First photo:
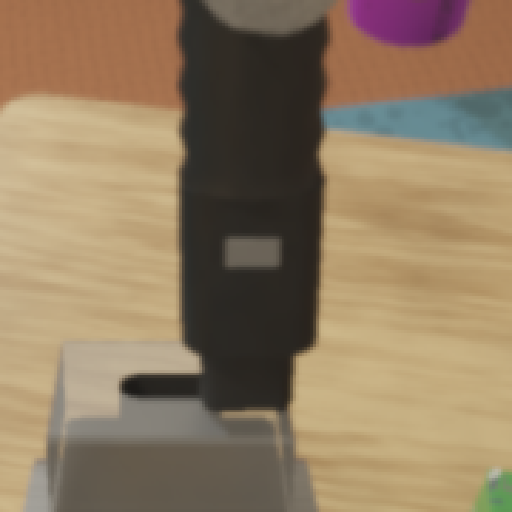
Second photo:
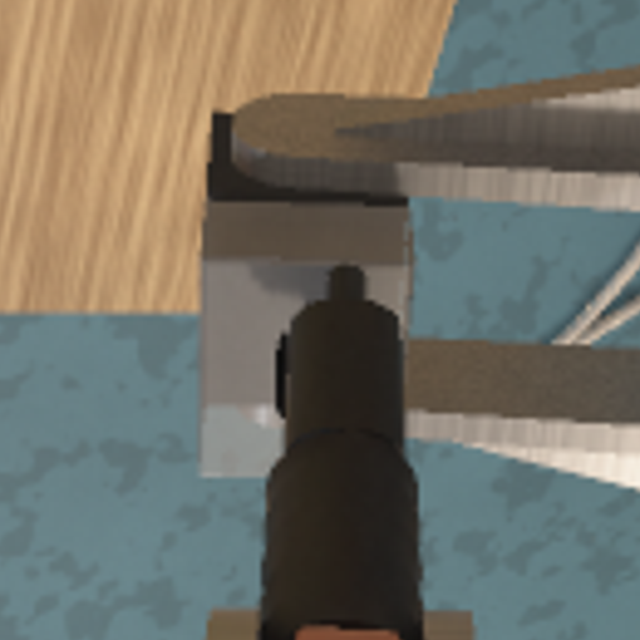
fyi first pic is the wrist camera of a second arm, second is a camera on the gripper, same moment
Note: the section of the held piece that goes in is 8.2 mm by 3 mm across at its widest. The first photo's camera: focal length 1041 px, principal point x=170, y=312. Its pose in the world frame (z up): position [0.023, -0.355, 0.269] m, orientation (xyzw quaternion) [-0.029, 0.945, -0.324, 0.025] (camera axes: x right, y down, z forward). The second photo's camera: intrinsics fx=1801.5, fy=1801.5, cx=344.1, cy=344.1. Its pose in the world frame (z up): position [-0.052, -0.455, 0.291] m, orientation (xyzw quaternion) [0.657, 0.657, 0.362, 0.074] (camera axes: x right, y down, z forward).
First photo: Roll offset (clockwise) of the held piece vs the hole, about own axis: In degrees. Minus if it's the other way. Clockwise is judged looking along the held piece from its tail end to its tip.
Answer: 1
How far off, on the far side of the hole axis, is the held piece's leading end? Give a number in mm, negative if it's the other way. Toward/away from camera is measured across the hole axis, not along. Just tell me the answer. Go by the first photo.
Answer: -2
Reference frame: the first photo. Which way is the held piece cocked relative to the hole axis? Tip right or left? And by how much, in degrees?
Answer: 1 deg right
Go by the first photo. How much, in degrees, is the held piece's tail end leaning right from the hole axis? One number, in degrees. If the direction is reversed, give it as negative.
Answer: -1
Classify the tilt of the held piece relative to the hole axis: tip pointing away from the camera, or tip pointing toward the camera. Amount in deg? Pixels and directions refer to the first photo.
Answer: 1 deg toward
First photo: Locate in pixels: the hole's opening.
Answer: x=170, y=385
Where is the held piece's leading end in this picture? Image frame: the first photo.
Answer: x=247, y=402
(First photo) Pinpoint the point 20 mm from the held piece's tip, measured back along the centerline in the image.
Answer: x=250, y=189
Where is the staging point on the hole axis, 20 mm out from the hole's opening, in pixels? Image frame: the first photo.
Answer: x=170, y=179
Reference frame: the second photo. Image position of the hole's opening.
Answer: x=302, y=376
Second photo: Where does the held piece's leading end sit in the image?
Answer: x=343, y=306
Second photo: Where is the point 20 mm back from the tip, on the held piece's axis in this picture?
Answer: x=342, y=484
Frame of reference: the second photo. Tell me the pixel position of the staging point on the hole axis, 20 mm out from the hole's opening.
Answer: x=303, y=553
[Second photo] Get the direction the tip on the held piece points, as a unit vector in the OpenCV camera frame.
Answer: [0.00, -0.60, 0.80]
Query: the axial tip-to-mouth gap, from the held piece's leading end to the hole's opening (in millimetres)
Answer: 0
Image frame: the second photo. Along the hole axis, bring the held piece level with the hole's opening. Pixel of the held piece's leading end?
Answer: x=343, y=305
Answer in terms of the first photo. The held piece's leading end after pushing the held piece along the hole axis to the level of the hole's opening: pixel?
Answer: x=246, y=404
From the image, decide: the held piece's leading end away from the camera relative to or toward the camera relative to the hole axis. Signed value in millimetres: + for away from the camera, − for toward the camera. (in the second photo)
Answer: -6
